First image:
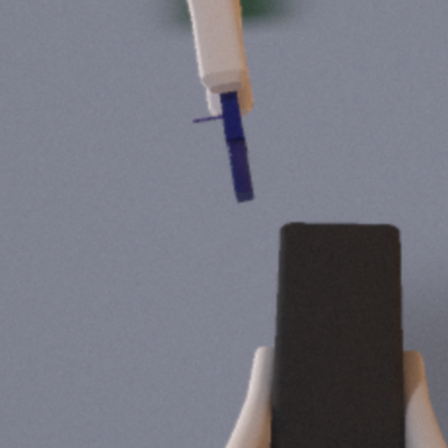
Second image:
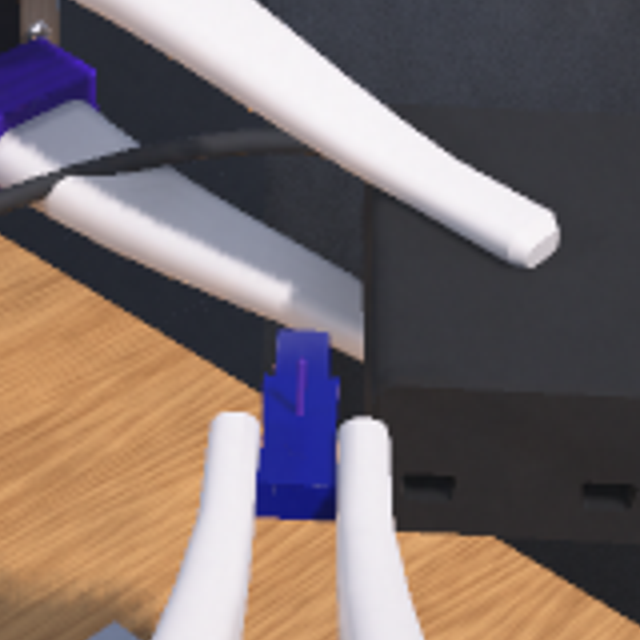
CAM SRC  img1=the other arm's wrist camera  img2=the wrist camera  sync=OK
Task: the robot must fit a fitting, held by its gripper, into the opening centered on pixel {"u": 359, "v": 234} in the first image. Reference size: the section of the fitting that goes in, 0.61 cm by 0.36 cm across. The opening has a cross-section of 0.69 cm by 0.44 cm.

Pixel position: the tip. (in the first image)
[244, 196]

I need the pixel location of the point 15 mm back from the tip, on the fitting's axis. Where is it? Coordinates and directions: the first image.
[234, 129]

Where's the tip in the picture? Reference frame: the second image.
[302, 343]

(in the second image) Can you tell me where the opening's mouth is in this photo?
[428, 488]

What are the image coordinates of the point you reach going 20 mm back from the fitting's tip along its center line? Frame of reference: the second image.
[298, 436]

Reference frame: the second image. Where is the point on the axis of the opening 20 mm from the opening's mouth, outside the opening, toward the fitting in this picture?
[435, 619]

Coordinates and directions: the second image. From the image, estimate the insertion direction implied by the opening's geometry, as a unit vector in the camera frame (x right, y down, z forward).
[0.05, -0.45, 0.89]

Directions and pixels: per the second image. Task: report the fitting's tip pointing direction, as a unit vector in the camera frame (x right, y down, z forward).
[0.05, -0.25, 0.97]

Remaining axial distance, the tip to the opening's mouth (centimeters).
0.17 cm

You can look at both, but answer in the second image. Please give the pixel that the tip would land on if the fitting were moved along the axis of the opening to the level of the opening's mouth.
[303, 333]

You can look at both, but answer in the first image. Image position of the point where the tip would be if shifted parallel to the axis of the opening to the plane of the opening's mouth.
[244, 204]

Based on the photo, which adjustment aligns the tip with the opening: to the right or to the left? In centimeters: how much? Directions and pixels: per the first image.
2.38 cm right

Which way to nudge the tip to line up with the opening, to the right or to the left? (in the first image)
Right

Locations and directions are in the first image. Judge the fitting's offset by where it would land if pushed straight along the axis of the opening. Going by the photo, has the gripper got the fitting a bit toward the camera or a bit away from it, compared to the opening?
A bit toward the camera, 15.1 mm.

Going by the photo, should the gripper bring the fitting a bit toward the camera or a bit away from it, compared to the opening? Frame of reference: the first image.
A bit away from the camera, 15.1 mm.
